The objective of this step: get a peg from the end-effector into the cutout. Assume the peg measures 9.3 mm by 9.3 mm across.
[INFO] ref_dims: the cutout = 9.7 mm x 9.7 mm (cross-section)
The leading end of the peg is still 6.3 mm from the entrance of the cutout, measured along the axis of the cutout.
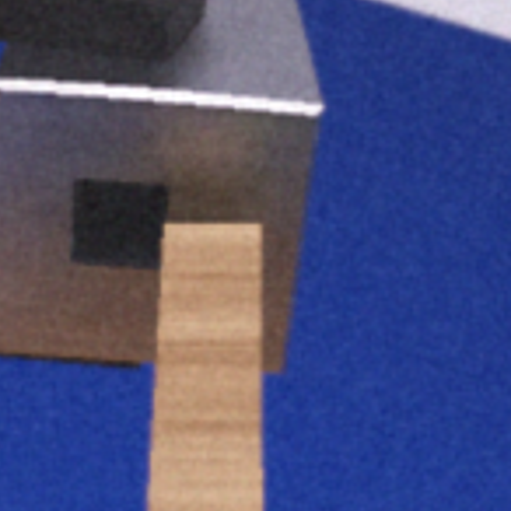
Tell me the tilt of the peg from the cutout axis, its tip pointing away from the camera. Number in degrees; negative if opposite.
-18
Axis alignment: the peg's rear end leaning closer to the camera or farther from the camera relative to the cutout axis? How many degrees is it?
Farther, 18 degrees
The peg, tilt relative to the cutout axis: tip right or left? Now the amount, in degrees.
Right, 1 degree
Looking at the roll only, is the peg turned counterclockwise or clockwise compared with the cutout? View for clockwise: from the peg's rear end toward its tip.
Counterclockwise
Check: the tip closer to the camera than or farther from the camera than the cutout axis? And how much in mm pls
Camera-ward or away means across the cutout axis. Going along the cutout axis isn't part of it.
Farther, 0.5 mm
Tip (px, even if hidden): (212, 255)
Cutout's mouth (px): (118, 224)
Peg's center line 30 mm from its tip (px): (206, 486)
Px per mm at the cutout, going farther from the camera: 8.9
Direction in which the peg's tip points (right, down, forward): [0.01, -0.83, 0.55]
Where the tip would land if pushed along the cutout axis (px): (211, 231)
